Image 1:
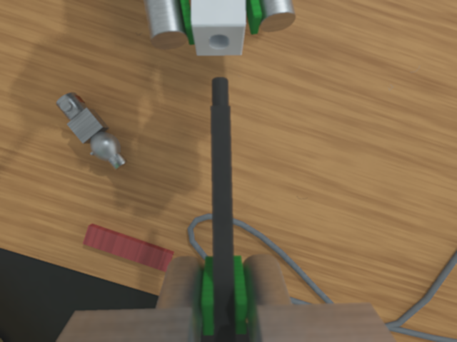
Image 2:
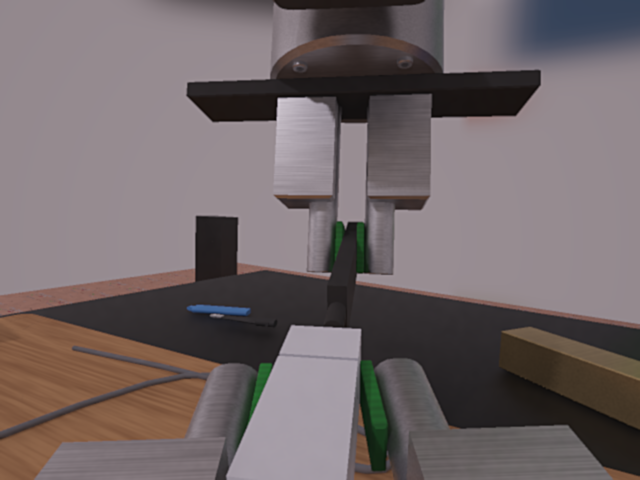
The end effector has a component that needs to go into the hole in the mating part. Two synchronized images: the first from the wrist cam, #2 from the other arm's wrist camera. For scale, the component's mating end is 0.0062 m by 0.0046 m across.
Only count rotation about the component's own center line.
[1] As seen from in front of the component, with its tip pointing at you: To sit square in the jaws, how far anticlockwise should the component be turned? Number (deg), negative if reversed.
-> 0

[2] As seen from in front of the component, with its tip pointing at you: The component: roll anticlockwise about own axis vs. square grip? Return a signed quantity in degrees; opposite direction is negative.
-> 0
